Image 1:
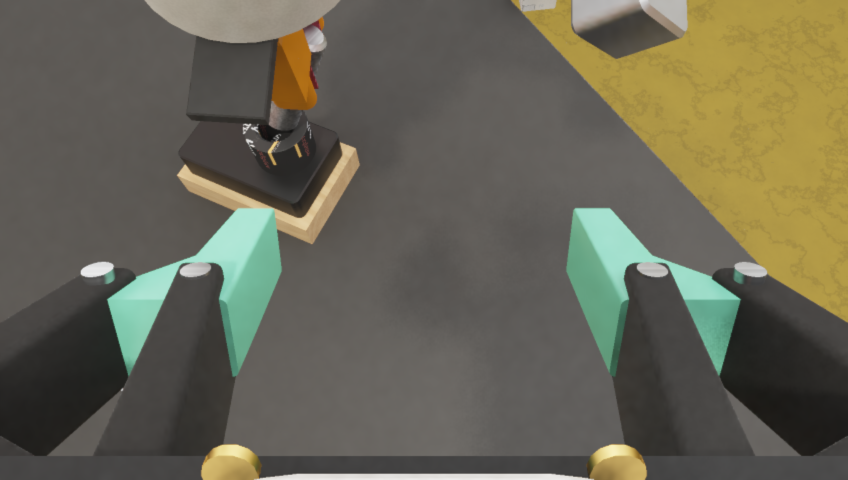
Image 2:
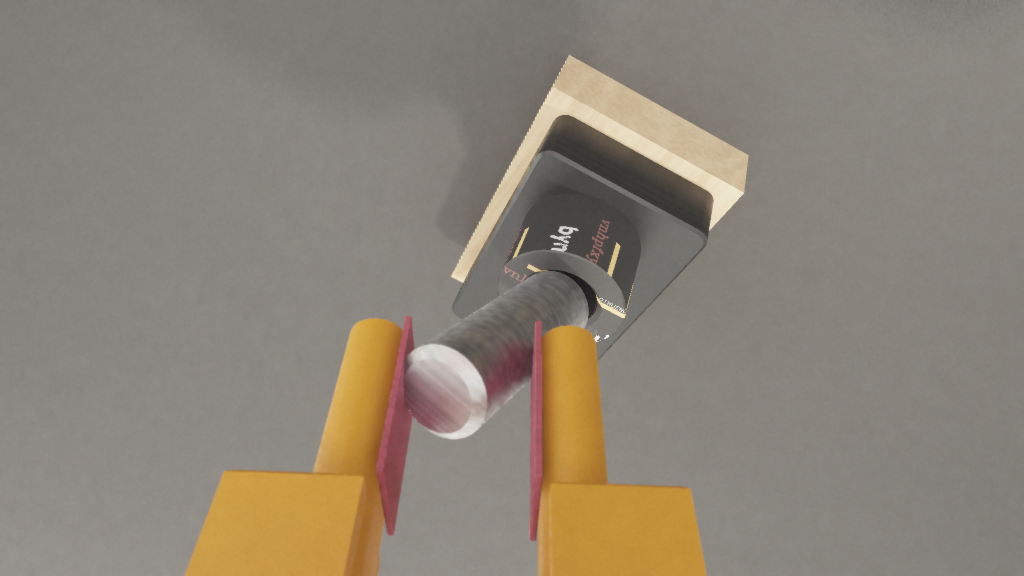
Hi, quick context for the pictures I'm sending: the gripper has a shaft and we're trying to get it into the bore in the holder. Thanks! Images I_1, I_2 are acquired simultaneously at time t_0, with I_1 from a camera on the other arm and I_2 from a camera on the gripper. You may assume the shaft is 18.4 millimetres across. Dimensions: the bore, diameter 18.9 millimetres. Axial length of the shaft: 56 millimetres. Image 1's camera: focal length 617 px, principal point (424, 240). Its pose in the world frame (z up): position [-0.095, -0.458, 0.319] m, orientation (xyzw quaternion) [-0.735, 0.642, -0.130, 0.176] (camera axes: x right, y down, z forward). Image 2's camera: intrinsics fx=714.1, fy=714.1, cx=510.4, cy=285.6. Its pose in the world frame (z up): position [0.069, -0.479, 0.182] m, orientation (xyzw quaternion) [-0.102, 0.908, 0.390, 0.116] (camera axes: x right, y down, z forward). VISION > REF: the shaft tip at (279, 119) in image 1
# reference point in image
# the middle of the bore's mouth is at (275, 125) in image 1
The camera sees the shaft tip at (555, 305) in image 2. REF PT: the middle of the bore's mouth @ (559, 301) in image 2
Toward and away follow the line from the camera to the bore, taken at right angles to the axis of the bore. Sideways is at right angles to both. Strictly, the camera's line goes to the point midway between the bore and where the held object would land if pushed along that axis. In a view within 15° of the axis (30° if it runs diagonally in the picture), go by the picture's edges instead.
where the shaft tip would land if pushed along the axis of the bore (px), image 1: (282, 125)

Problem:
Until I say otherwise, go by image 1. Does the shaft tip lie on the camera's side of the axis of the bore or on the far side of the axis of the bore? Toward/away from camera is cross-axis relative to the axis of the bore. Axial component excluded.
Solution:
camera's side

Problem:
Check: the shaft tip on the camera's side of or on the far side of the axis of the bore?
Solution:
camera's side
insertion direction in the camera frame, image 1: [0.04, 0.43, 0.90]
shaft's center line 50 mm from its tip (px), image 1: (304, 43)
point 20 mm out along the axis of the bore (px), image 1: (264, 100)
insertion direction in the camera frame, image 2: [0.29, -0.68, 0.67]
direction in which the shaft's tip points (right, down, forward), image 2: [0.44, -0.27, 0.86]

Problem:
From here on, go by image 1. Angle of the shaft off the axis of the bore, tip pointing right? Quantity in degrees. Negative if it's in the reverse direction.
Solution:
-28

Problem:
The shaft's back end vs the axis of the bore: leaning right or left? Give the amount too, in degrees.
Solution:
right, 28°
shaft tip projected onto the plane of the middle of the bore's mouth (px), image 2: (560, 291)
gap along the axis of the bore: 4.9 mm
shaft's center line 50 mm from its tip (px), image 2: (452, 384)
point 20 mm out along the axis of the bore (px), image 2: (539, 360)

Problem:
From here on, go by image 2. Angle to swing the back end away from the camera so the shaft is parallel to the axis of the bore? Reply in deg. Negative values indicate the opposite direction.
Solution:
23

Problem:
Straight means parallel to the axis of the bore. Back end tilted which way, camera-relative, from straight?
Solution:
Toward the camera.
